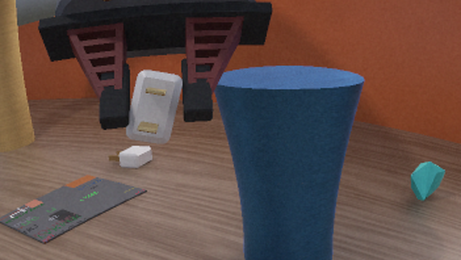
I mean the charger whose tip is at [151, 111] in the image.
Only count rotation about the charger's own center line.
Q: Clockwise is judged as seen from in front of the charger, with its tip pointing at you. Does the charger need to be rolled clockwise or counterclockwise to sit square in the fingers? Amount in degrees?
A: 15° counterclockwise
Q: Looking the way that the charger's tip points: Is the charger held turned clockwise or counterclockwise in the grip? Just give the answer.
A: Counterclockwise
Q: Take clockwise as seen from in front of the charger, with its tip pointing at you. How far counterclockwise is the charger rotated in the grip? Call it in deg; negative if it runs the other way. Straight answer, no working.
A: -15
